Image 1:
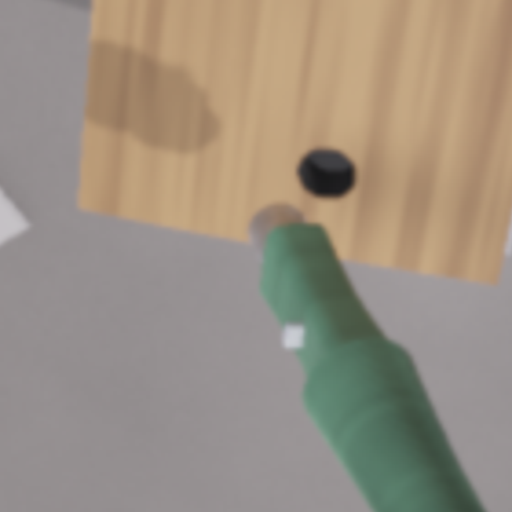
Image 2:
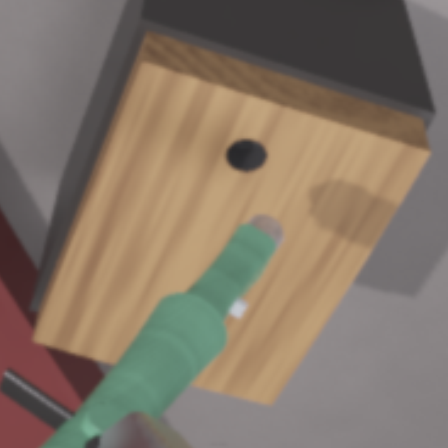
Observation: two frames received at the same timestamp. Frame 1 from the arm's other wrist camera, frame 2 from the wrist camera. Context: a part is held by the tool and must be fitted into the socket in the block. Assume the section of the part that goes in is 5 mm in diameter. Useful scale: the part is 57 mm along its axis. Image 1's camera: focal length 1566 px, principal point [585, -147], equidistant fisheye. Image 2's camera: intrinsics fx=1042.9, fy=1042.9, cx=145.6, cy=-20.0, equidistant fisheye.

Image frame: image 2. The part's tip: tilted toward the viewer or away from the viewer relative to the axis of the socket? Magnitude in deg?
away, 9°
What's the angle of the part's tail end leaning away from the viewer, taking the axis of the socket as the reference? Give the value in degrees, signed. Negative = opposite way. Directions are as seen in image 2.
-9
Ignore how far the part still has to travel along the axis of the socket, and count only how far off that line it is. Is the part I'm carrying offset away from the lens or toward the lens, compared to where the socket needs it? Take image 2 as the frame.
It's offset away from the lens.
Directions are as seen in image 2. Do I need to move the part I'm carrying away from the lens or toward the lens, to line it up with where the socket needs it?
I need to move it toward the lens.
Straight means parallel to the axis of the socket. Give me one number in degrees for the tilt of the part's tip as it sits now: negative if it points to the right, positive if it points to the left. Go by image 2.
-23°
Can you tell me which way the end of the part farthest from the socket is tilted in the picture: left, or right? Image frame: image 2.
Left
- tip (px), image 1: [275, 226]
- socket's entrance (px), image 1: [326, 173]
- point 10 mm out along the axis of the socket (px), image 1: [314, 232]
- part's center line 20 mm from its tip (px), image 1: [352, 372]
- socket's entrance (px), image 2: [246, 155]
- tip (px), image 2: [265, 231]
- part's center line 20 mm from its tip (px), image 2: [196, 318]
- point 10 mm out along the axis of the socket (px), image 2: [246, 203]
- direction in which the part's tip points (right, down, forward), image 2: [0.47, -0.29, 0.83]
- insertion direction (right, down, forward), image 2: [0.08, -0.46, 0.89]
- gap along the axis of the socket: 12.4 mm
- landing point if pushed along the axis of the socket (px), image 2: [264, 170]
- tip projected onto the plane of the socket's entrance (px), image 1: [294, 154]
